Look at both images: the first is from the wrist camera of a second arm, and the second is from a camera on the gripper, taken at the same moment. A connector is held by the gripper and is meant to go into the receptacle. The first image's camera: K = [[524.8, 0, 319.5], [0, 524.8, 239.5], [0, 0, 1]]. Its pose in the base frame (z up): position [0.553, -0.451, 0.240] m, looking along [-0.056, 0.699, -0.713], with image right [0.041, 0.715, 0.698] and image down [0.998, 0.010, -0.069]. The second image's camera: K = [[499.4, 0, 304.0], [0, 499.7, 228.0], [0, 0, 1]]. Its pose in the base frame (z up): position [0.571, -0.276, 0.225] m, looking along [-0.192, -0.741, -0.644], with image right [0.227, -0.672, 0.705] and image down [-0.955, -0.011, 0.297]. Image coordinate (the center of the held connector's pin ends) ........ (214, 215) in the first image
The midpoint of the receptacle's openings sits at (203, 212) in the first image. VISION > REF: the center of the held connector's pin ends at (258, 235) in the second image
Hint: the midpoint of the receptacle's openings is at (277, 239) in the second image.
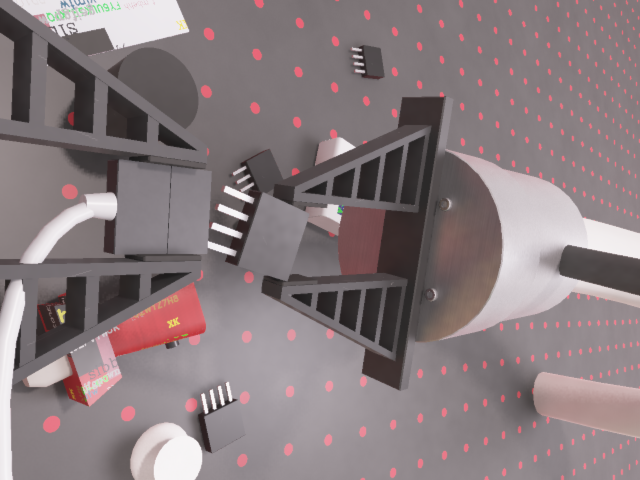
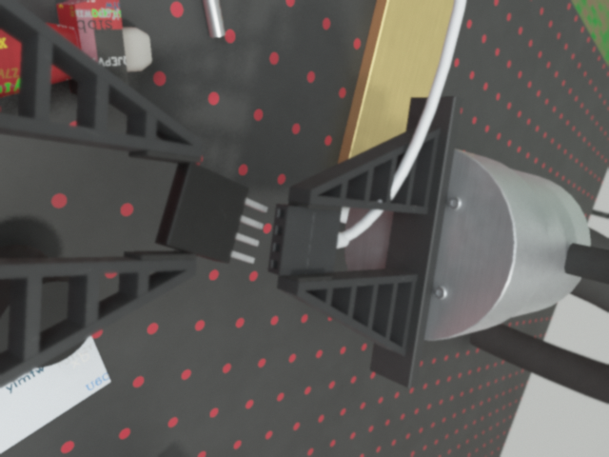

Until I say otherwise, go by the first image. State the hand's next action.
Swing the connector's rear end 15 degrees toward the top of the picture, pivoting on its tip. Turn it 6 degrees clockwise, as seen from its rear end. Shift the connector 0.8 mm toward the top of the picture and 2.6 mm nearer to the camera. Then guide it straight in.
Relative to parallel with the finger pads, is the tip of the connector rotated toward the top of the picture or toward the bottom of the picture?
Up
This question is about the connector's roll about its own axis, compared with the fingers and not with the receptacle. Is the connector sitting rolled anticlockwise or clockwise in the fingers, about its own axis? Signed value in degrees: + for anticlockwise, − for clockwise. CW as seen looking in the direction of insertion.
0
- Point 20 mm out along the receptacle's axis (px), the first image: (263, 215)
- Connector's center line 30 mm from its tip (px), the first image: (292, 245)
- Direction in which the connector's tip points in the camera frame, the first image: [-0.65, -0.27, -0.71]
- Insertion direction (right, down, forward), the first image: [-0.68, -0.01, -0.73]
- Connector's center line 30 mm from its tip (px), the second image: (172, 202)
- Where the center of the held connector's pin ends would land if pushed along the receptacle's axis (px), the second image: (272, 235)
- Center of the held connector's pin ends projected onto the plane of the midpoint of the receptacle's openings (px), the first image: (197, 214)
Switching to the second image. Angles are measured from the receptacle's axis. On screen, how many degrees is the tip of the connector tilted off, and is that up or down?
15°, down
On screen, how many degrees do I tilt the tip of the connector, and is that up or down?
15°, up
